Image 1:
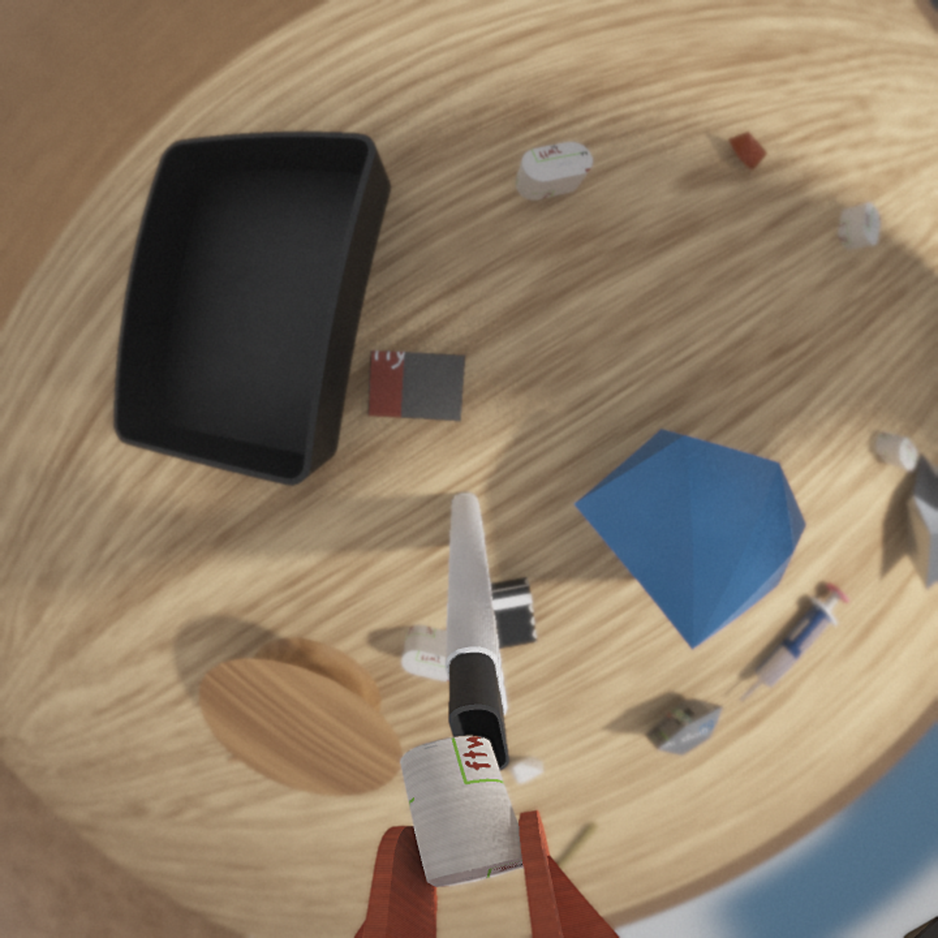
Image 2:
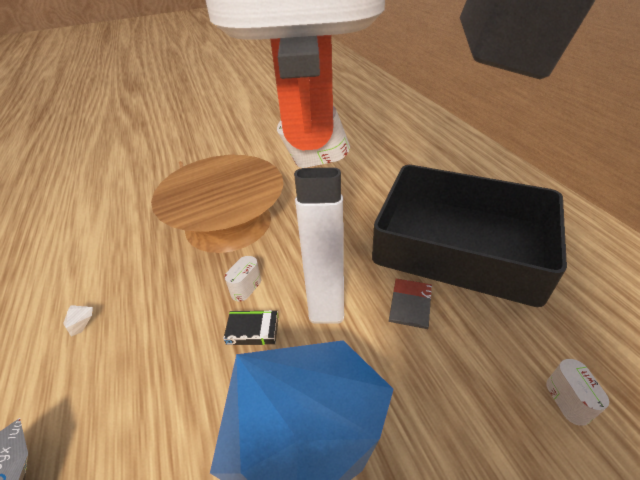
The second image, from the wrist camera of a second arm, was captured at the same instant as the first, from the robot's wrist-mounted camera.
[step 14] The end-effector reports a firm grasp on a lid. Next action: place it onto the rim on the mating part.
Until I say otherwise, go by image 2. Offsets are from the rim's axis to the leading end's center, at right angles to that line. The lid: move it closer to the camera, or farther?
Closer
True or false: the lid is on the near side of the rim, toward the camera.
False
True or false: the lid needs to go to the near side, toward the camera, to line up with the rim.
True
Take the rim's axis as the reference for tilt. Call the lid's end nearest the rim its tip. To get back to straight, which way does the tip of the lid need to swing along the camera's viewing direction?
Toward the camera
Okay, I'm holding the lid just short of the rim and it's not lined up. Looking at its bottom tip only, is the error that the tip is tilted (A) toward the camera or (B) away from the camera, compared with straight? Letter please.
B
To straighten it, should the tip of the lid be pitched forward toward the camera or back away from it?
The tip should be pitched forward toward the camera.
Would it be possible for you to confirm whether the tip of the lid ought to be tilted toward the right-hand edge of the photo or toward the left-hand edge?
It ought to be tilted toward the left-hand edge.
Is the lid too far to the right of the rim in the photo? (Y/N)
Y
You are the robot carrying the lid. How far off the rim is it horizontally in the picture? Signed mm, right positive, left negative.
+2.7 mm
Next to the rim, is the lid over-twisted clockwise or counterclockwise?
clockwise
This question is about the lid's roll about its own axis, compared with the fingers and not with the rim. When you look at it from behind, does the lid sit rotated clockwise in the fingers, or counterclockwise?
clockwise
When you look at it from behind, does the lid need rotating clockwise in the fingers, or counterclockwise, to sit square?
counterclockwise
